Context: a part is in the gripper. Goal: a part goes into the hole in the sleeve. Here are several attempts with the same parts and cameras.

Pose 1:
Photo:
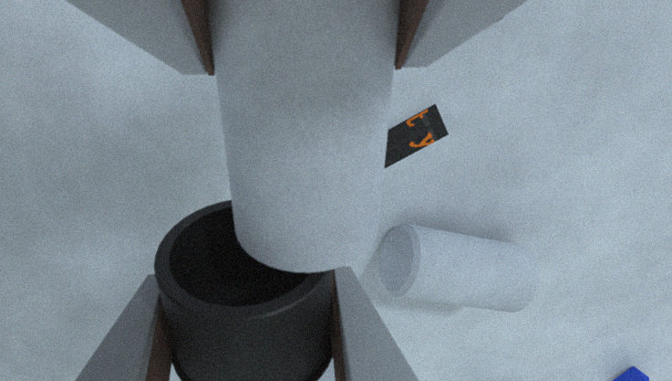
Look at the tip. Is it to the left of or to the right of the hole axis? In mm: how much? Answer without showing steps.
14 mm right
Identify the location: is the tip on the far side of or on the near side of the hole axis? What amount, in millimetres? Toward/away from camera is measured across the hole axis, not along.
3 mm to the far side
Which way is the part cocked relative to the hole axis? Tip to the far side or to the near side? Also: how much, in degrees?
0°
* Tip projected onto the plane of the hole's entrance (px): (306, 236)
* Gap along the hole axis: 2 mm

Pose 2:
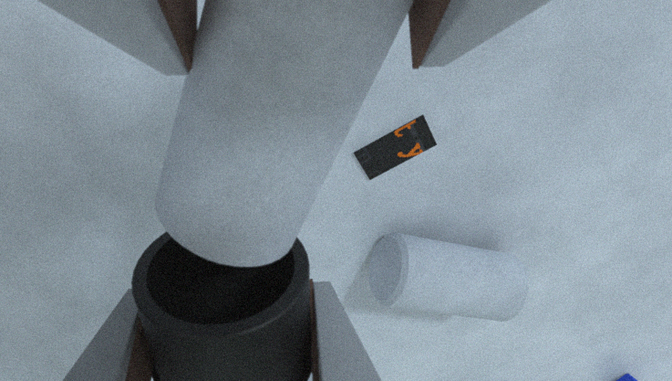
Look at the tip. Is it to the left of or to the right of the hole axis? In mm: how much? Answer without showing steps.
2 mm right
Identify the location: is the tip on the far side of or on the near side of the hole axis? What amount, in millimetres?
6 mm to the far side
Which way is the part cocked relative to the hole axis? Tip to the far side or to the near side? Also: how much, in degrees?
5° to the far side
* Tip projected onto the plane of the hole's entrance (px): (229, 247)
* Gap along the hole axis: 8 mm

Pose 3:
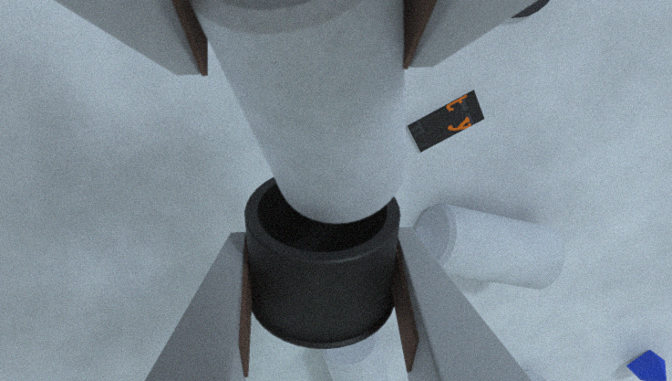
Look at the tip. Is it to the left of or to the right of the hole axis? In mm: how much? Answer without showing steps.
4 mm right
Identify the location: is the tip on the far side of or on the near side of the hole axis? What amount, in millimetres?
4 mm to the far side
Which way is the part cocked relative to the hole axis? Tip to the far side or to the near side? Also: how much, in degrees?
27° to the far side
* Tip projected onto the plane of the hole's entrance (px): (339, 198)
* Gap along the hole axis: 9 mm

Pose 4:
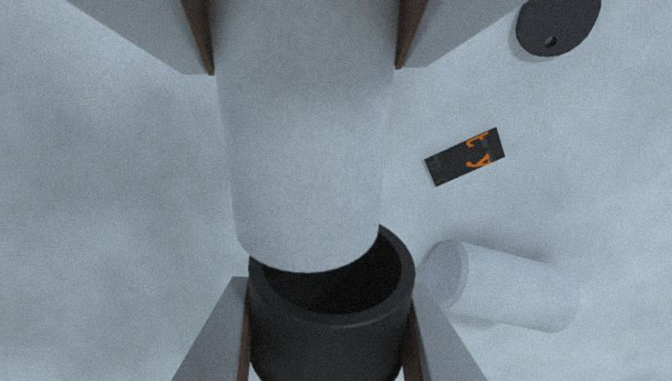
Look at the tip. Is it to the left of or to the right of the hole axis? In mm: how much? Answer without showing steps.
6 mm left
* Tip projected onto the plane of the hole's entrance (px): (305, 260)
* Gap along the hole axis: 9 mm

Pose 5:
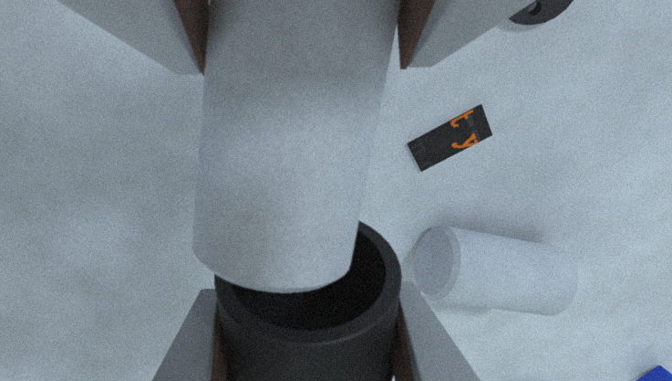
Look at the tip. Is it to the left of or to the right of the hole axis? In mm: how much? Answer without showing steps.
7 mm left
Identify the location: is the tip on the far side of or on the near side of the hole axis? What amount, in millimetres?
2 mm to the near side
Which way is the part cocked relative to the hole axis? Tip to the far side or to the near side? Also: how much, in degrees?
20° to the near side
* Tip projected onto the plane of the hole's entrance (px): (272, 276)
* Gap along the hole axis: 5 mm

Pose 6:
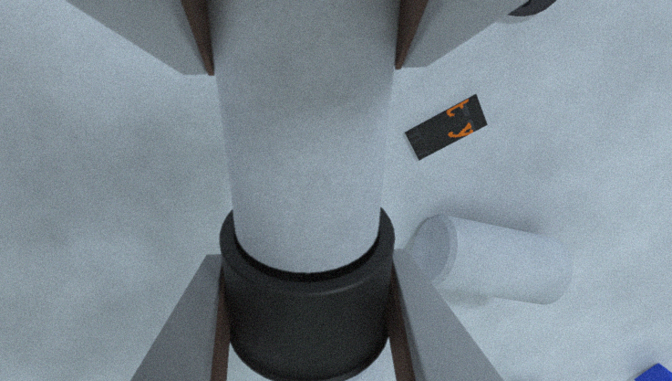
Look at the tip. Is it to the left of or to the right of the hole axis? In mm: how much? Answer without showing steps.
0 mm
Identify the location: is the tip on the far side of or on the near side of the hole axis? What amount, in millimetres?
0 mm
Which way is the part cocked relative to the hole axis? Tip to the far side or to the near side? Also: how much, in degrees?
0°
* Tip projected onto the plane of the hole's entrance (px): (306, 229)
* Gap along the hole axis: 0 mm

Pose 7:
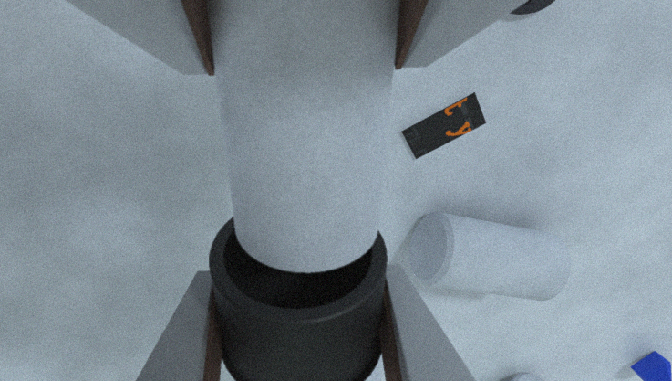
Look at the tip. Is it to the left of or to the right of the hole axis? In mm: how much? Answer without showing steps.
2 mm right
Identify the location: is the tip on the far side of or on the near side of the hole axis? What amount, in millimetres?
4 mm to the far side
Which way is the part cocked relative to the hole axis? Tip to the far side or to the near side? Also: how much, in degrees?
3° to the near side
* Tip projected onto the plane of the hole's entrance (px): (306, 235)
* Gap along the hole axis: 2 mm

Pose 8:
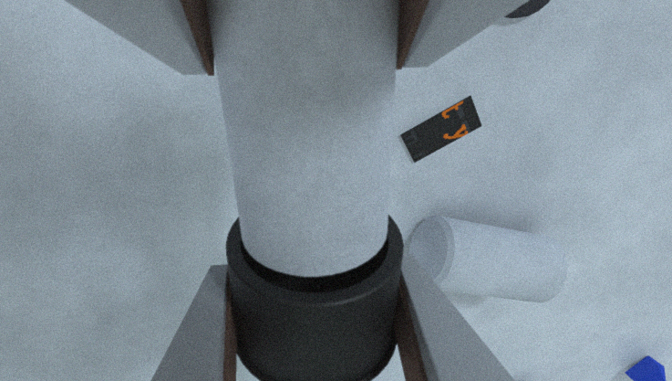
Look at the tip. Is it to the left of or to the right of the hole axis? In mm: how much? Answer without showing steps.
0 mm
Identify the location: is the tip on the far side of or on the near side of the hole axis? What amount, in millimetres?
0 mm
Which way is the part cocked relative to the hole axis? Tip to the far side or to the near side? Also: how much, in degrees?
3° to the near side
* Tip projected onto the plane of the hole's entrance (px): (314, 238)
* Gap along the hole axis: 1 mm
